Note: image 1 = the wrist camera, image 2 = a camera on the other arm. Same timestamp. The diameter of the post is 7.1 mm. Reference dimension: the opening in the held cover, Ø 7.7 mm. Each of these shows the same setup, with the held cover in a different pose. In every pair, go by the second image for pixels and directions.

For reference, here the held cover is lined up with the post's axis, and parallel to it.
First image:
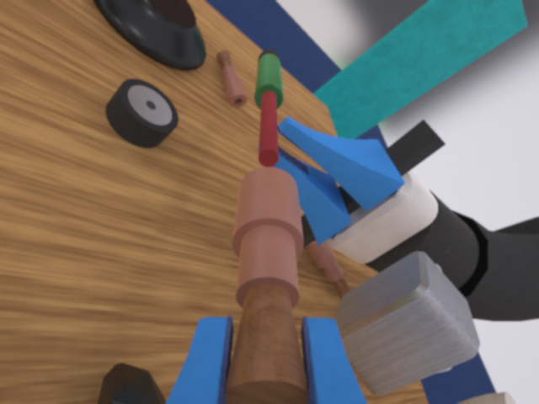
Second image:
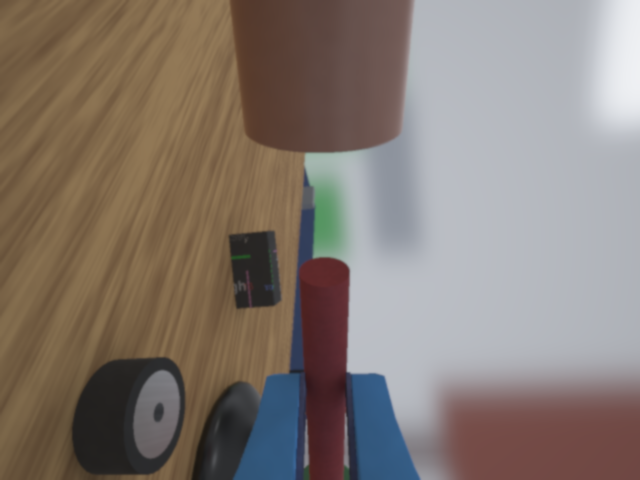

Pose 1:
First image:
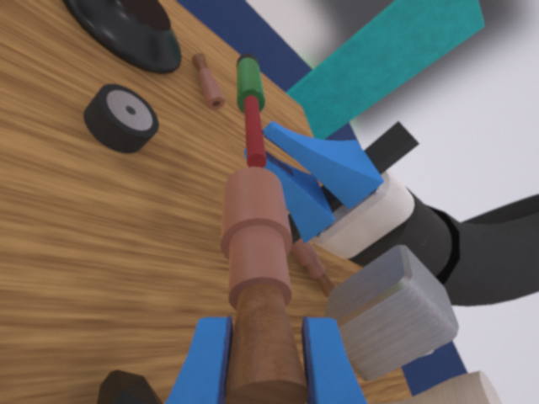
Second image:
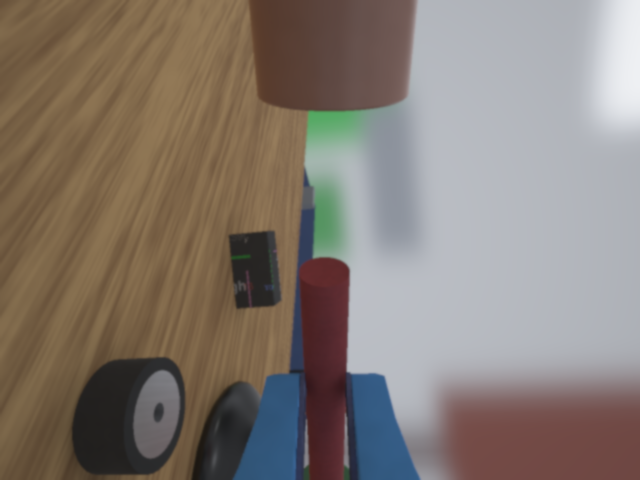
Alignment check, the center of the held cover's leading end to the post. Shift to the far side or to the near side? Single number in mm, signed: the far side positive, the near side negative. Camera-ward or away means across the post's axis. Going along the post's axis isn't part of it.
-4.0
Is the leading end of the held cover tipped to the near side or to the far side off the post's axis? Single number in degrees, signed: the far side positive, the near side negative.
0
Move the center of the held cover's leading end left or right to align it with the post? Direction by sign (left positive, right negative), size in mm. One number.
1.1

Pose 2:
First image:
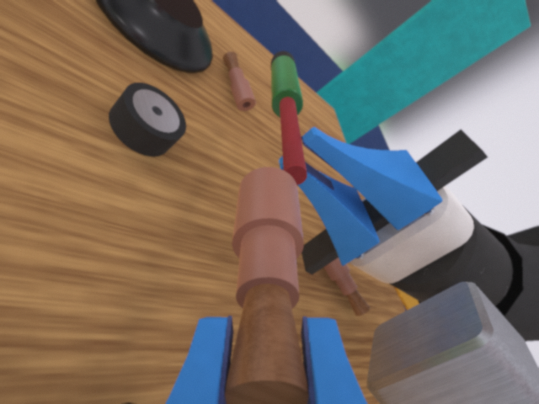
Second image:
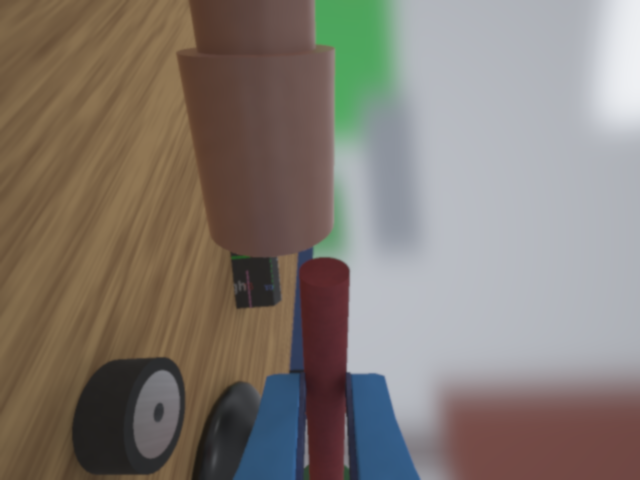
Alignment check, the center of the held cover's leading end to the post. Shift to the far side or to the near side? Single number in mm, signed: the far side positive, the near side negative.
-5.2
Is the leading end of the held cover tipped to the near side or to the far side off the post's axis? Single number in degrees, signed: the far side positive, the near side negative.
0
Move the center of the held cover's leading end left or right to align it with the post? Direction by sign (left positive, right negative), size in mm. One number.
-7.0

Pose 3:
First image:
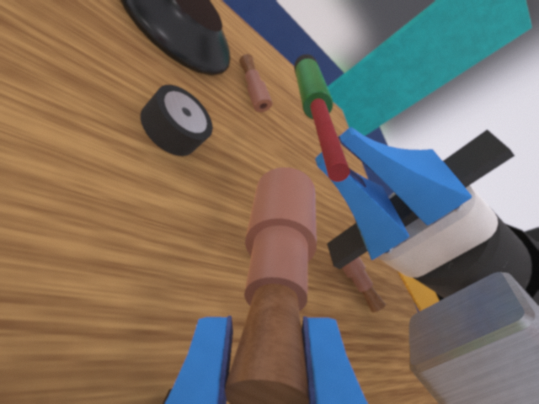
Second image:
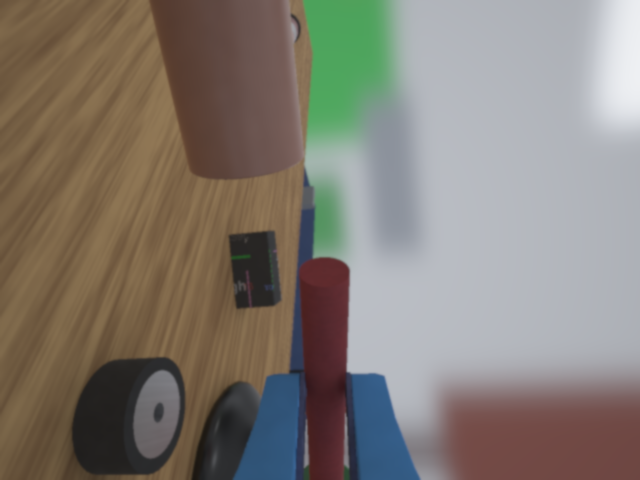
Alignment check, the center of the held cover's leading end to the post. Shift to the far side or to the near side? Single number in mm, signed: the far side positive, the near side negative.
-14.7
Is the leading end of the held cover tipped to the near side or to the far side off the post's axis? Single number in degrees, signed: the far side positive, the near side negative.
-4
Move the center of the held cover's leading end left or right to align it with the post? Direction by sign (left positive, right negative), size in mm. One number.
-10.0

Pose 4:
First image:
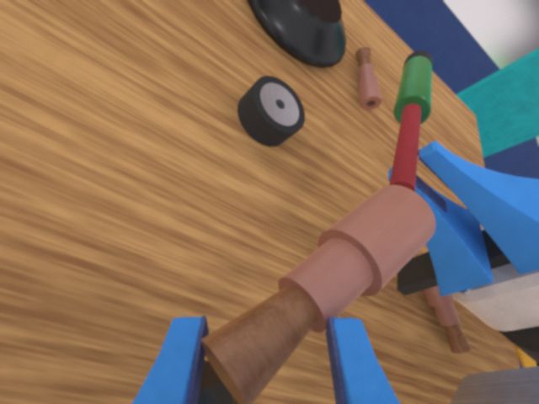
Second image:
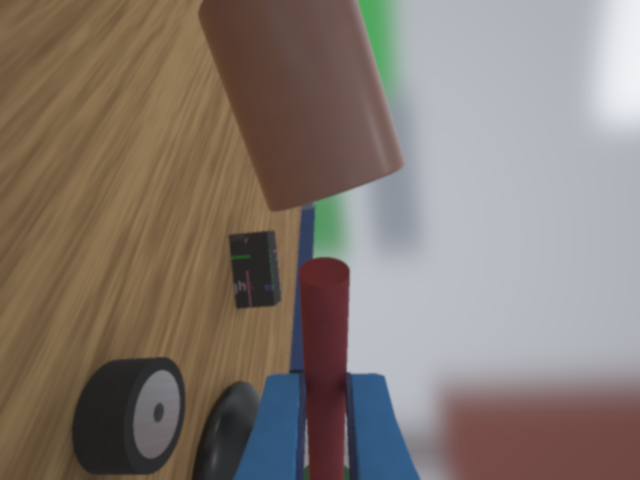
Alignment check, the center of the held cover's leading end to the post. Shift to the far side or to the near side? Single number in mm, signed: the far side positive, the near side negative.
-0.4
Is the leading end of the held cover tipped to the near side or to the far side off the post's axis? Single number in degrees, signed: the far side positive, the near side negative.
-20
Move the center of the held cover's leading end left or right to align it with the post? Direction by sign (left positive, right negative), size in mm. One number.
1.6
